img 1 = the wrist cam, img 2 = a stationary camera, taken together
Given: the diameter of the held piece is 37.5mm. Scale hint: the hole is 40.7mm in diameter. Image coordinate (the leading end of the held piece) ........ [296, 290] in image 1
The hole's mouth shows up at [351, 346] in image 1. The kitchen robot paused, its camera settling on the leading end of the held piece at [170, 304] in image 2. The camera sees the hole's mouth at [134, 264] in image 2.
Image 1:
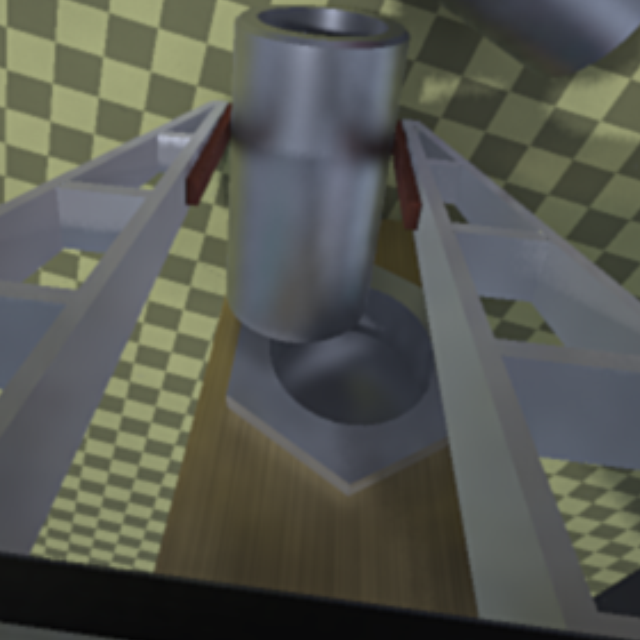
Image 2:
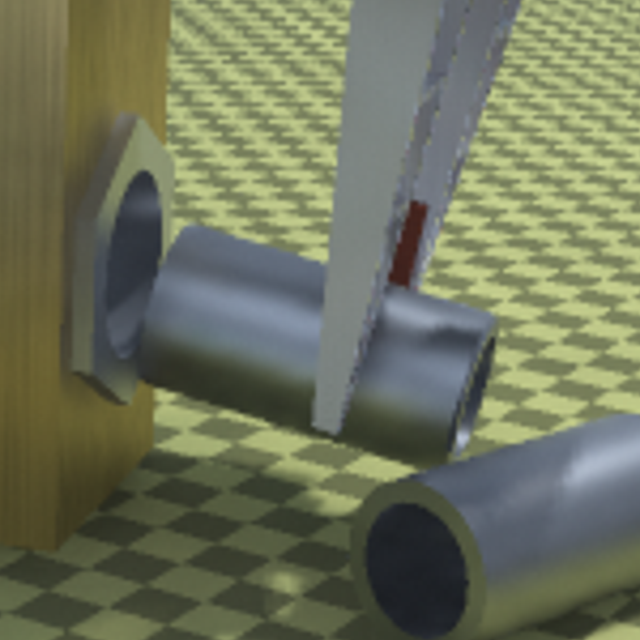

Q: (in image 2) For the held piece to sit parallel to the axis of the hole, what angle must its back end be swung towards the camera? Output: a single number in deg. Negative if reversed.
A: 1
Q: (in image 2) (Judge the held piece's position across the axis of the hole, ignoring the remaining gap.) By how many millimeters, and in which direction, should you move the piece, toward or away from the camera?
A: 18 mm toward the camera
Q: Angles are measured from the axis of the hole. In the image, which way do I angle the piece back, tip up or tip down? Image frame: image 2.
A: Tip down
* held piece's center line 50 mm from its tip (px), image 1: [313, 115]
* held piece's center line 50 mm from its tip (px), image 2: [381, 369]
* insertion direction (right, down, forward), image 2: [-0.97, -0.15, 0.17]
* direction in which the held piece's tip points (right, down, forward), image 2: [-0.94, -0.30, 0.14]
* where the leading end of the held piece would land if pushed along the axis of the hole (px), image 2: [152, 302]
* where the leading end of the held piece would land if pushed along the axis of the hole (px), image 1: [296, 301]
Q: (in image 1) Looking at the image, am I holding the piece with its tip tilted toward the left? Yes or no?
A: Yes
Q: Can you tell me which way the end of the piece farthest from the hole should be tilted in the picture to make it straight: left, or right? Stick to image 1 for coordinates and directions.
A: Left
